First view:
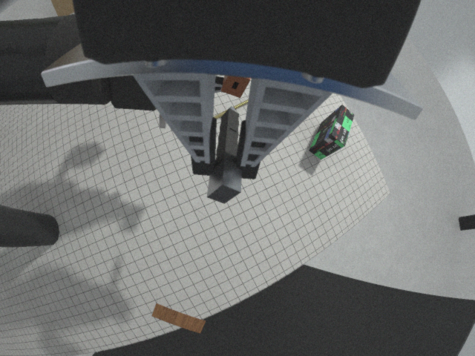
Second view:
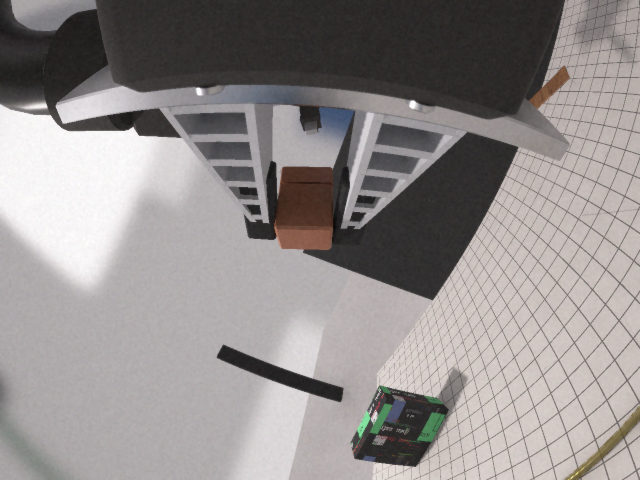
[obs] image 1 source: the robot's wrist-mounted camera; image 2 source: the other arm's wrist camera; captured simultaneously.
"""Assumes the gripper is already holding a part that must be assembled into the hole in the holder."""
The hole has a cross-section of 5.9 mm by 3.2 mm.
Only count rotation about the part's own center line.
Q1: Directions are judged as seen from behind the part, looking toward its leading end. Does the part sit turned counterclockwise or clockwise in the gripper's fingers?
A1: clockwise
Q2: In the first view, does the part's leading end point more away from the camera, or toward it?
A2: away
